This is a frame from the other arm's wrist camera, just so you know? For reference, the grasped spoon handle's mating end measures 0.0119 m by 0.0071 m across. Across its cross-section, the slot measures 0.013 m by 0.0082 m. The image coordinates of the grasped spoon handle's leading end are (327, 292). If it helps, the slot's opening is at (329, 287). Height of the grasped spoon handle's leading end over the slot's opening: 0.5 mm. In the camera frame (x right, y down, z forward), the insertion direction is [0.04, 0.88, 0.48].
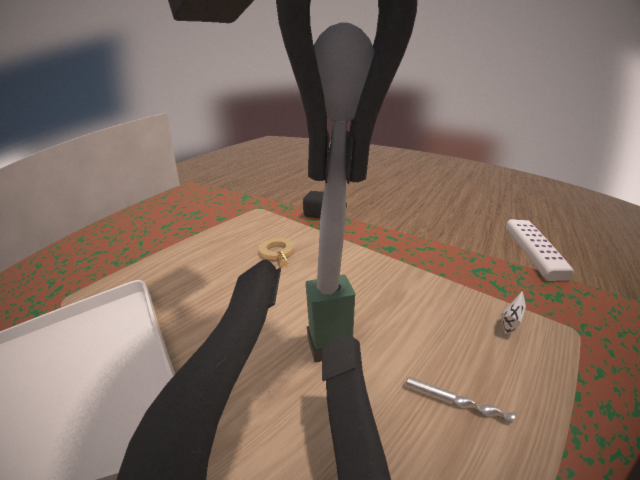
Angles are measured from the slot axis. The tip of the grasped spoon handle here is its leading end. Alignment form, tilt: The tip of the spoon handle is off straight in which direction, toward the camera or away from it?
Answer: The tip is off straight by 2.4° away from the camera.

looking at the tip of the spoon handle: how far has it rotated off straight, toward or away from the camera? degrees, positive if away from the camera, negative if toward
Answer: +2.4°

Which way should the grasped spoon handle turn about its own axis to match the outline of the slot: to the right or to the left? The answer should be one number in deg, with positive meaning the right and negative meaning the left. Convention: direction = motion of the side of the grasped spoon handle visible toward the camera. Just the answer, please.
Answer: 11.8

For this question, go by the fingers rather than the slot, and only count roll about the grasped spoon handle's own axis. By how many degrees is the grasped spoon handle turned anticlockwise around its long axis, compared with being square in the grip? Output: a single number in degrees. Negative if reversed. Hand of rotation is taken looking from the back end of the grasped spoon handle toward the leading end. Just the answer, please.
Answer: 0.0

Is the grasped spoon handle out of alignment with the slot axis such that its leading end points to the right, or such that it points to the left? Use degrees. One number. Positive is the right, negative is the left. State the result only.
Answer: -4.8

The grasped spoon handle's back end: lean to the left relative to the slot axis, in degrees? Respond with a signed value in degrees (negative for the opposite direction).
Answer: -4.8

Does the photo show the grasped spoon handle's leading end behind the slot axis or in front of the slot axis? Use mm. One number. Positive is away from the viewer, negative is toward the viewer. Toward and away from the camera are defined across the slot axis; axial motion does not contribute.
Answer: -4

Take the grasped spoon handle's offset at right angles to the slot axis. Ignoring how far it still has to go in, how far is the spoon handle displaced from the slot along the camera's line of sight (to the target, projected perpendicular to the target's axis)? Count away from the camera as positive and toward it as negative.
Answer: -4 mm

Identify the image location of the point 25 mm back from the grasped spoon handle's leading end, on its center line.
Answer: (330, 254)

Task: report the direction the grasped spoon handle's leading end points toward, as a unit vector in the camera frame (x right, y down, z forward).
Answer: [-0.04, 0.86, 0.51]

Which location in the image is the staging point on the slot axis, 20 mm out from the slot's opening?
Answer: (329, 257)

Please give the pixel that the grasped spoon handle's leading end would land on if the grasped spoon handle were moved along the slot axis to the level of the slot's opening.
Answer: (327, 292)

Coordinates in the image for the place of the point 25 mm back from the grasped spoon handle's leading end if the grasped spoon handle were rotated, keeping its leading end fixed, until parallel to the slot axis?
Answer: (326, 253)

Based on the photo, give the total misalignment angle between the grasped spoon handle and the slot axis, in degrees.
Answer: 5.3
